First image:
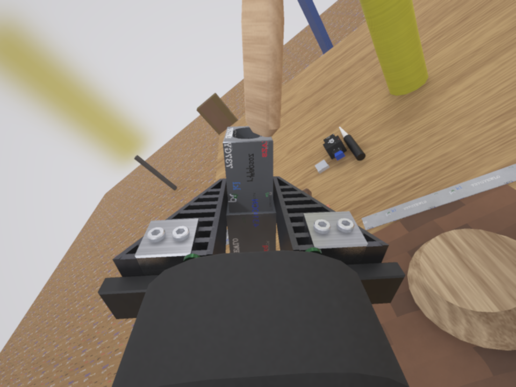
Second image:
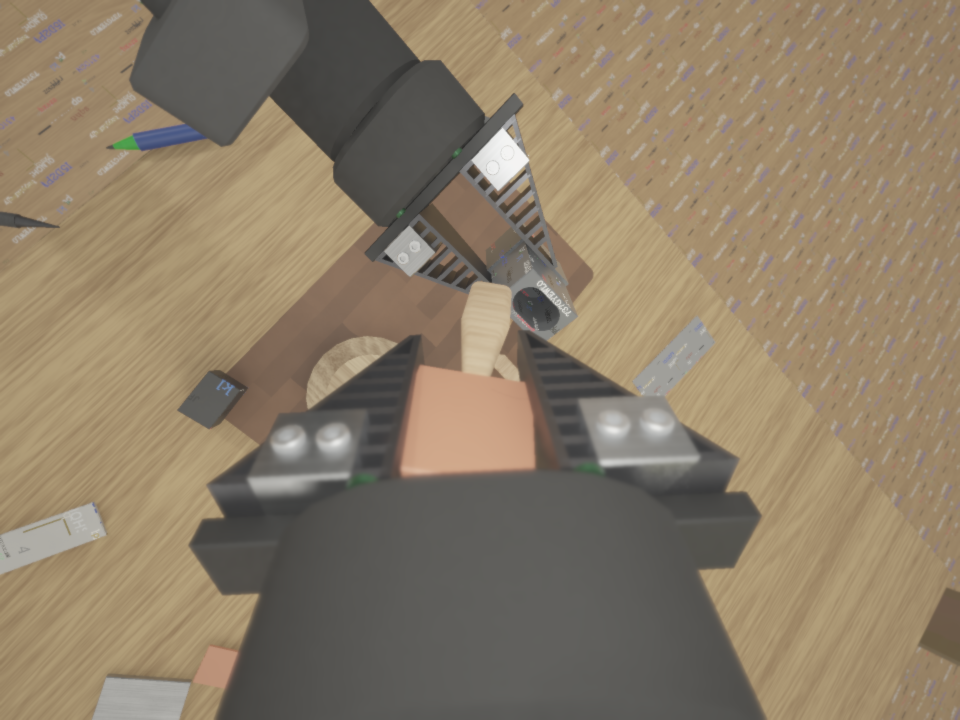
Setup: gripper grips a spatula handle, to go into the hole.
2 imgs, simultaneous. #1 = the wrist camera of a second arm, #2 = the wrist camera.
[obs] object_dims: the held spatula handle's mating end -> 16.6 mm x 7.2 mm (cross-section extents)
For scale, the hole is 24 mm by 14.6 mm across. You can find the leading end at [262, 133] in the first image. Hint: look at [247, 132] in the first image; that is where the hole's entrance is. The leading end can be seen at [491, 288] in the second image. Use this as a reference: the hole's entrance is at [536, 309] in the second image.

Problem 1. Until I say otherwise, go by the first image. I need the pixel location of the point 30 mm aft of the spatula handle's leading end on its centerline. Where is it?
[262, 45]

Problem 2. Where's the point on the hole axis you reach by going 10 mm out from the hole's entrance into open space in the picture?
[246, 111]

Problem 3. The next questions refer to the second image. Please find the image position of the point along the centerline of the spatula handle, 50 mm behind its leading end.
[482, 340]

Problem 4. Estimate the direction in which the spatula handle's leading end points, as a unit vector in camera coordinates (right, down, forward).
[0.09, -0.46, 0.88]

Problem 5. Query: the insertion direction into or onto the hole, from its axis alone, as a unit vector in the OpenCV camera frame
[-0.01, -0.54, 0.84]

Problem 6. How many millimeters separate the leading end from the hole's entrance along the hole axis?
4.8 mm

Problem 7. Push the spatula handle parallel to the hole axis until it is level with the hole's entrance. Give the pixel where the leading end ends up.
[491, 283]

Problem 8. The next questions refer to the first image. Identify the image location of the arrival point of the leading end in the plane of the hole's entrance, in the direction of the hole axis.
[262, 145]

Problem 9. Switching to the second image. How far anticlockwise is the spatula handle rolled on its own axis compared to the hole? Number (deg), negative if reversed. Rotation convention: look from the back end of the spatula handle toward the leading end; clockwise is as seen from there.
38

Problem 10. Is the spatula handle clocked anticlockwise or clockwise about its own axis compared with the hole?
anticlockwise

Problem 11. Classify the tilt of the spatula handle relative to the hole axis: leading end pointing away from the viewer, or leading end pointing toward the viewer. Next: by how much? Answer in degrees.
away, 6 deg

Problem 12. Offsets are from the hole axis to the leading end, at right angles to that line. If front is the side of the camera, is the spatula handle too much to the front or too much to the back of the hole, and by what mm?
Too much to the front, 15.8 mm.

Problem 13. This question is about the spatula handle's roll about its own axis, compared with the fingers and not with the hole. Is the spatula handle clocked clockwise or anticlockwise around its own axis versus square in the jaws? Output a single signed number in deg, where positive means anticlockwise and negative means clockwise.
-10

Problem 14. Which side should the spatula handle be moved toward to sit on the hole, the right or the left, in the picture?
right

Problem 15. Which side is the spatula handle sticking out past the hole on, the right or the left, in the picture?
left

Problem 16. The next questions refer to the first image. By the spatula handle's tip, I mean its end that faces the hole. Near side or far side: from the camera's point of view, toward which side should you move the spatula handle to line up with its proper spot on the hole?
Far side

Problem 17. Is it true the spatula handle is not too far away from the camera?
Yes
